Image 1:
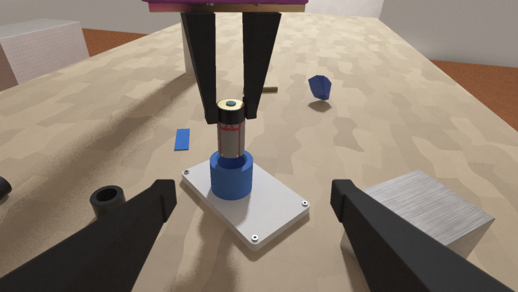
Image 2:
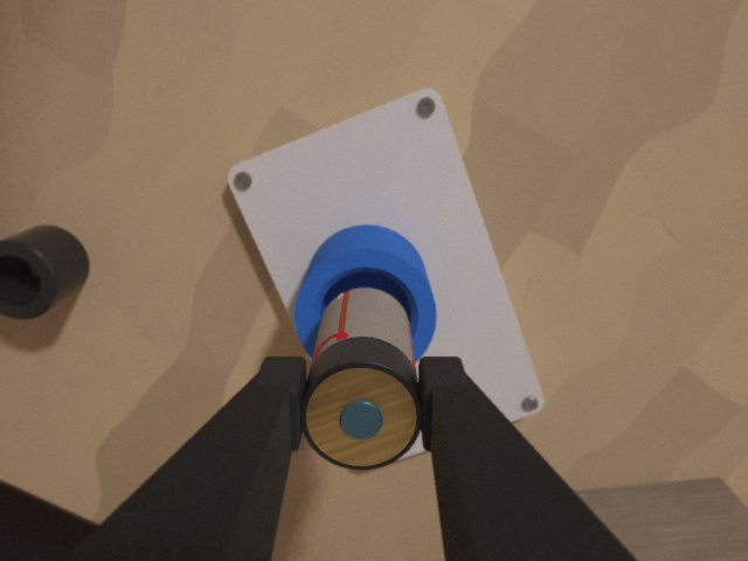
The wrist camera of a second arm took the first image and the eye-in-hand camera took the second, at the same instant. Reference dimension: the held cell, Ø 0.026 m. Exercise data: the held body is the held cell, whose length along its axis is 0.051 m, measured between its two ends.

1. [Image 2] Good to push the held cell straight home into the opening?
Yes. It's lined up and straight, so push it straight in.
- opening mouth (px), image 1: x=231, y=159
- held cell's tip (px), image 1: x=231, y=150
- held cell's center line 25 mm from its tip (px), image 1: x=231, y=128
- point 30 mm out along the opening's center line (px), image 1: x=231, y=133
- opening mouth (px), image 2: x=365, y=317
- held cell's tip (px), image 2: x=364, y=330
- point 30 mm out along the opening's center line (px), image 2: x=363, y=358
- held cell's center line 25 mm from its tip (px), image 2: x=363, y=367
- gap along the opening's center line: 10.3 mm
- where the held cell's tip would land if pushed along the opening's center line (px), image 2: x=365, y=317
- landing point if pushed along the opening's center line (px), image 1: x=231, y=159
